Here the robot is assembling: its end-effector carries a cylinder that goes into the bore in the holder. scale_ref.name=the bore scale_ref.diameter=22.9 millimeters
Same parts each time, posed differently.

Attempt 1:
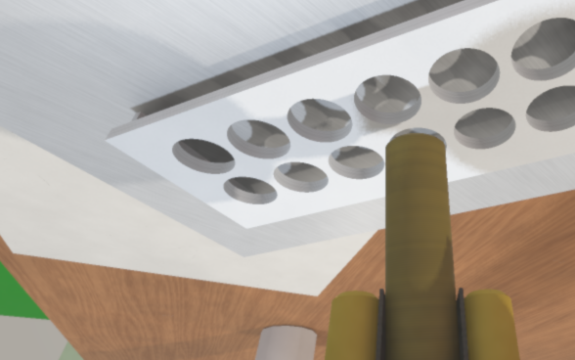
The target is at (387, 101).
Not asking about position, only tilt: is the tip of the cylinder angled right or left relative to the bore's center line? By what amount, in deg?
2 degrees left
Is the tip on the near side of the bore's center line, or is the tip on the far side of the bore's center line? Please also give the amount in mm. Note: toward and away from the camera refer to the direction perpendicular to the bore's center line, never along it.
2.5 mm to the far side
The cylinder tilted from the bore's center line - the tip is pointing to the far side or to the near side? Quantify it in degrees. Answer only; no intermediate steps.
13 degrees to the near side

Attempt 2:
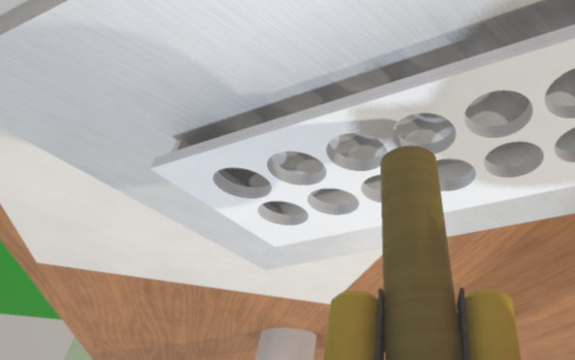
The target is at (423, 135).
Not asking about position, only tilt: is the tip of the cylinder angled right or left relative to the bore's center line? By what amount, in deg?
4 degrees left
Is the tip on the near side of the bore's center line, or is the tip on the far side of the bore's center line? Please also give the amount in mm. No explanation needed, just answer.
0.3 mm to the far side
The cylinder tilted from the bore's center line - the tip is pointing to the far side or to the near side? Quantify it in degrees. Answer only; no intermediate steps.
1 degree to the near side
